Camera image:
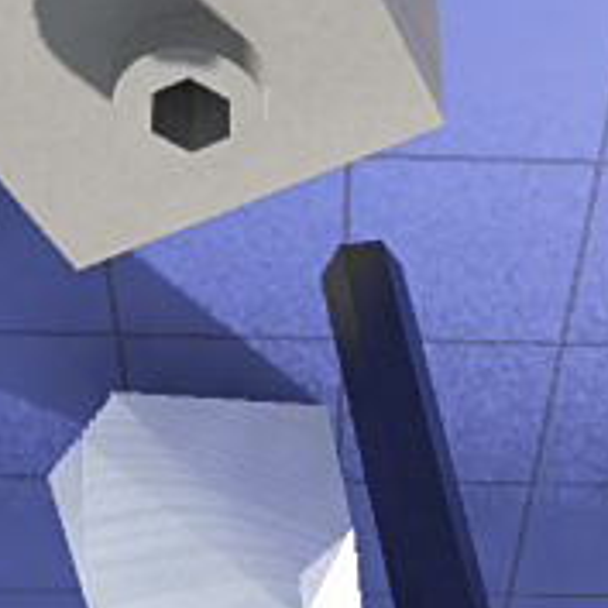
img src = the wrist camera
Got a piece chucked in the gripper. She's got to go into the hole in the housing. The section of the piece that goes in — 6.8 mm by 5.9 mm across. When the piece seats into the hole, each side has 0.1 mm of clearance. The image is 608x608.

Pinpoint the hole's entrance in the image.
[190, 116]
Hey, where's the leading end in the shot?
[360, 268]
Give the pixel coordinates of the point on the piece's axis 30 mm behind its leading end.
[430, 561]
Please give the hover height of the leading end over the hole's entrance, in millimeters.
9 mm
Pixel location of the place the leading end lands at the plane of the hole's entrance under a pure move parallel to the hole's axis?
[358, 184]
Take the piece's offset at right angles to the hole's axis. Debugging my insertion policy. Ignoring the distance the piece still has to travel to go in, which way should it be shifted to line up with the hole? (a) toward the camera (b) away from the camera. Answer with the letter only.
a
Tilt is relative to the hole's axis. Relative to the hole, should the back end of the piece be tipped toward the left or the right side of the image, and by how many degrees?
Toward the left side, 8.4 degrees
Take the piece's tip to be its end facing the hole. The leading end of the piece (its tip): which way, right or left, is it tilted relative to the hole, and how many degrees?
Left, 8.4°
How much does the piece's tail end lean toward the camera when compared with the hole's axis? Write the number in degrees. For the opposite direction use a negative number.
3.6
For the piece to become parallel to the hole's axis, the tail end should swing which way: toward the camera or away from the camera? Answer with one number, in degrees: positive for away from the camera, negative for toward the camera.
3.6
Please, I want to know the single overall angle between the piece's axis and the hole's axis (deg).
9.2 degrees
